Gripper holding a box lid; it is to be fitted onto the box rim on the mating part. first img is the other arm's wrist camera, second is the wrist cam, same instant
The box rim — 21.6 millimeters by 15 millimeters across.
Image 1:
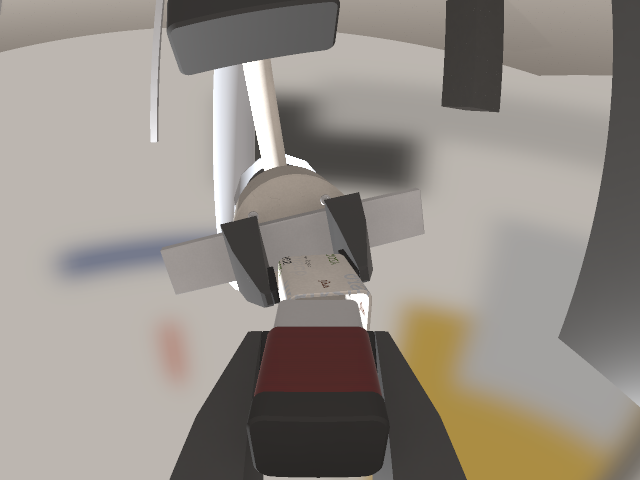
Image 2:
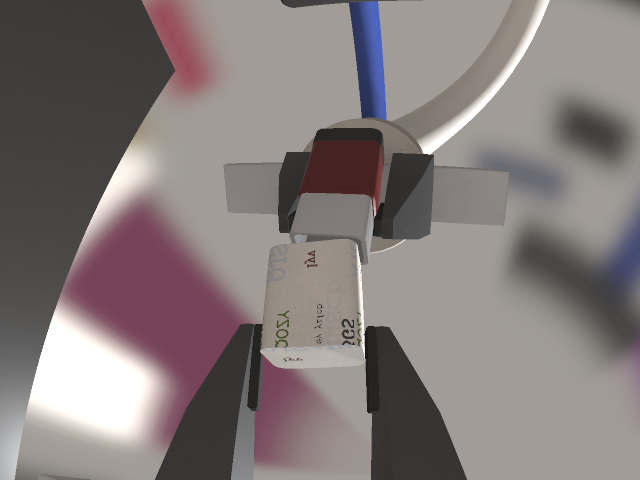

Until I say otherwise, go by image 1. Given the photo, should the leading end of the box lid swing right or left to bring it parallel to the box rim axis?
Left
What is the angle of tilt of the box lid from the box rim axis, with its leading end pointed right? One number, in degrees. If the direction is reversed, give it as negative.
10
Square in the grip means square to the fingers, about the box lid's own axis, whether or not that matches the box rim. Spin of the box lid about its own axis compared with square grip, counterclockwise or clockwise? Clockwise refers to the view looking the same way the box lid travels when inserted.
Counterclockwise
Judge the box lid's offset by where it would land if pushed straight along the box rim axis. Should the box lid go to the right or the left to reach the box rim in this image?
The left
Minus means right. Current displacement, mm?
-3.4 mm
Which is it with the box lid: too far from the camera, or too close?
Too far from the camera, 0.8 mm.
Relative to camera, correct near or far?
Near
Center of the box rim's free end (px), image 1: (318, 324)
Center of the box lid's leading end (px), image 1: (330, 320)
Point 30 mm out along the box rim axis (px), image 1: (318, 279)
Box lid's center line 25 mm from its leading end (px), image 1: (314, 283)
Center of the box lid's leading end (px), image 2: (316, 258)
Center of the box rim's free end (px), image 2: (329, 249)
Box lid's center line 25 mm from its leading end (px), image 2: (314, 342)
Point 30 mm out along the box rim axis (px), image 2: (308, 350)
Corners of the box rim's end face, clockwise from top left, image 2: (287, 232), (365, 236), (368, 265), (299, 260)
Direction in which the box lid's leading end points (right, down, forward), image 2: [0.01, -0.81, 0.59]
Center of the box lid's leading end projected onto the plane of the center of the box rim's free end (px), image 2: (318, 249)
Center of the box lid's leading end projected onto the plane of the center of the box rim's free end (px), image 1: (330, 326)
